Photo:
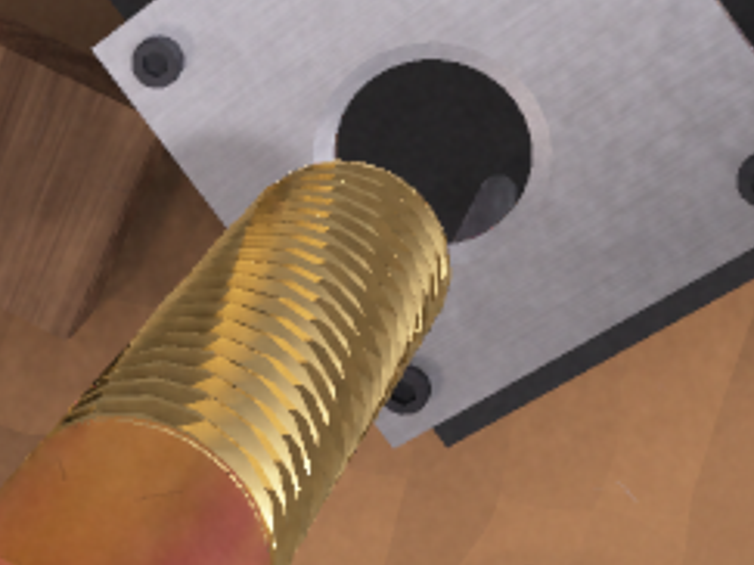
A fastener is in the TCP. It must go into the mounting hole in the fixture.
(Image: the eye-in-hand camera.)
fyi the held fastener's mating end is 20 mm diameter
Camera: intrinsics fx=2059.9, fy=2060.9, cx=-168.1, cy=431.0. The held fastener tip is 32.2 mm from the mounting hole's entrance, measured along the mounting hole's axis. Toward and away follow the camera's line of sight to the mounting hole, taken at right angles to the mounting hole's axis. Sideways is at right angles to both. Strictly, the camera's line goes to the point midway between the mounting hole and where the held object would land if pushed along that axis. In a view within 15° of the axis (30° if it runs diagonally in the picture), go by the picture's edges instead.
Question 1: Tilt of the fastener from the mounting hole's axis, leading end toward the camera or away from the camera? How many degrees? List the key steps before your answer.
If it were straight, the fastener would be seen about 23° from end-on
It's seen about 24° from end-on
Its tail end leans 24 - 23 = 1° away from the camera, so its leading end points toward the camera
Answer: Toward, 1°
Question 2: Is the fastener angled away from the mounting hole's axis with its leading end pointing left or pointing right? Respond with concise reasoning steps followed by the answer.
Leading end at (345, 257)
50 mm back along its center line: (176, 488)
If it were straight, that would be at (202, 487)
The difference has a component of 22.1 px left
At about 13.8 px/mm, that's 22.1 / 13.8 = 1.6 mm
Its tail end leans asin(1.6 / 50) = 2° that way, so its leading end points right
Answer: Right
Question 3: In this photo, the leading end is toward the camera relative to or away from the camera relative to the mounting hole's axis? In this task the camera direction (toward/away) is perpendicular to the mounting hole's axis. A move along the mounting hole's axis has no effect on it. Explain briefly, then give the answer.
Leading end at (345, 257), mounting hole at (429, 156)
Gap along the axis ≈ 32.2 mm
Pushed straight in, it lands at (409, 155)
Its miss has a component of 8.9 px away from the camera
Scale that way ≈ 9.22 px/mm
Offset = 8.9 / 9.22 = 1.0 mm
Answer: Away
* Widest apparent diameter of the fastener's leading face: 197 px
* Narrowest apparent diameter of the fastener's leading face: 180 px
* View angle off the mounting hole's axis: 19°
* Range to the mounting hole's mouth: 22.8 cm
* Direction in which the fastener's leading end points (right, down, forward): [0.45, -0.41, 0.80]
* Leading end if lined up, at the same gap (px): (368, 259)
